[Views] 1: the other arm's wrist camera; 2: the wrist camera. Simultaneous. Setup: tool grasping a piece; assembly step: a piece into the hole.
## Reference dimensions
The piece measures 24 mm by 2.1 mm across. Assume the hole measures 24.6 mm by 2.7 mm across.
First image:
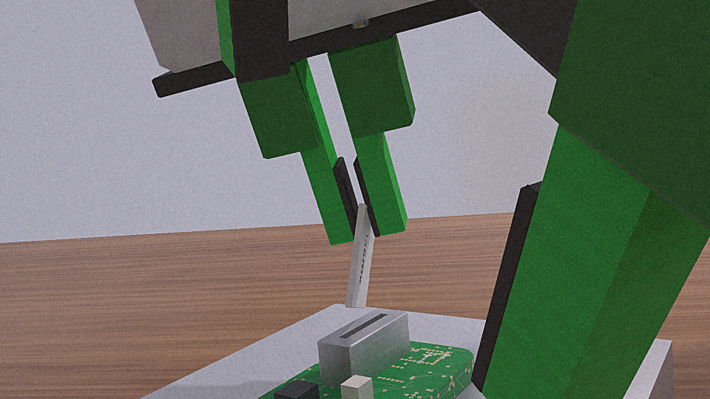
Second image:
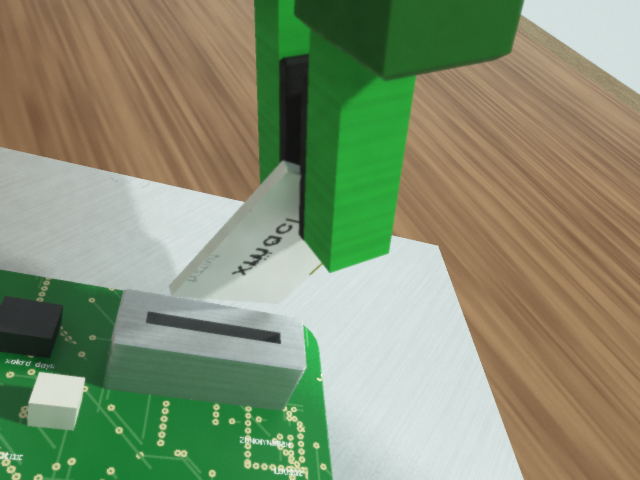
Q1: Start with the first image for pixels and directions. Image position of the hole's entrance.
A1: [364, 325]

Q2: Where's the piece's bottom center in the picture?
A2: [355, 307]

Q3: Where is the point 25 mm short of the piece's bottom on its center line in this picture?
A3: [366, 230]

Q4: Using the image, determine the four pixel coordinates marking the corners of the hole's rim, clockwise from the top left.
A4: [338, 337], [381, 313], [388, 314], [345, 338]

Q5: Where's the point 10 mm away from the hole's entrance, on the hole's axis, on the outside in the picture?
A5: [361, 294]

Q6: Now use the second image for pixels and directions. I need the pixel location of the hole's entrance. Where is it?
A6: [215, 328]

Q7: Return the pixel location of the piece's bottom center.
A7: [227, 296]

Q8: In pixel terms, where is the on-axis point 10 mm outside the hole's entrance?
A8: [229, 291]

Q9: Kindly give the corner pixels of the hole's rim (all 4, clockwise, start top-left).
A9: [147, 311], [280, 332], [280, 344], [145, 323]

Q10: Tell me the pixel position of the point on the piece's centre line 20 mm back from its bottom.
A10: [294, 229]

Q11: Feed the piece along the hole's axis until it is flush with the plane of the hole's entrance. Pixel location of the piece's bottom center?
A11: [220, 314]

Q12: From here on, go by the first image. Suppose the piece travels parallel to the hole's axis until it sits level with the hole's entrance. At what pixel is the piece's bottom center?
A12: [357, 323]

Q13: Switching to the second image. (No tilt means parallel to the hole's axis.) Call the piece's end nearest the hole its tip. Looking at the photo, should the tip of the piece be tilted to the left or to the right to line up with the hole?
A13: To the right.

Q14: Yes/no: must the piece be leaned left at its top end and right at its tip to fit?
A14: yes

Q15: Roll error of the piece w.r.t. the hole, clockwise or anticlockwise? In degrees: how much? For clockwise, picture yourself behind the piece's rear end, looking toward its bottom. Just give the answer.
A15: Anticlockwise, 22.7°

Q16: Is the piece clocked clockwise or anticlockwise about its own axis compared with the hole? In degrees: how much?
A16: Anticlockwise, 22.7°

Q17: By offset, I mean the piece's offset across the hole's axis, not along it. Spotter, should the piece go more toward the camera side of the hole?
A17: Yes

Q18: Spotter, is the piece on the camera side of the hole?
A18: No

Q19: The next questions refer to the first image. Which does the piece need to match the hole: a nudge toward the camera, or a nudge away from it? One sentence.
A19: It needs a nudge toward the camera.

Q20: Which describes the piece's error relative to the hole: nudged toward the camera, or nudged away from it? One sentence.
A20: It's nudged away from the camera.
